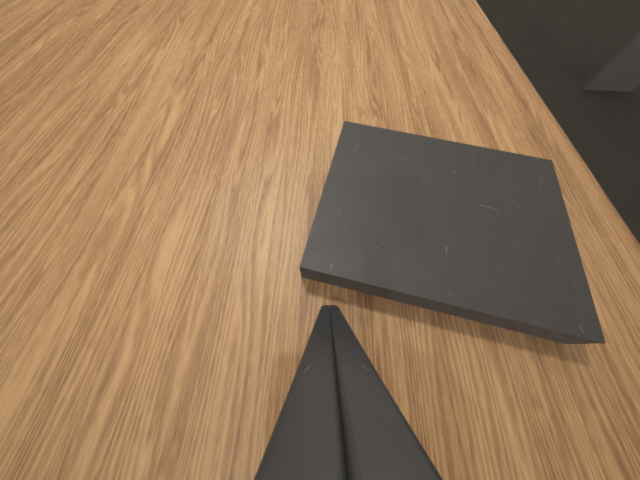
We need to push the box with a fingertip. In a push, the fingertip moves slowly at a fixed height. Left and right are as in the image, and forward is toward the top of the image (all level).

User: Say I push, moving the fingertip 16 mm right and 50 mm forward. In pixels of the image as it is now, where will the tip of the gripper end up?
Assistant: (349, 238)

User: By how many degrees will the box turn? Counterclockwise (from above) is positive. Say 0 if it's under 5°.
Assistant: -11

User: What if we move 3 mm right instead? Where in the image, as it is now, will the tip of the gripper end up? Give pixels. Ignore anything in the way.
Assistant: (334, 308)
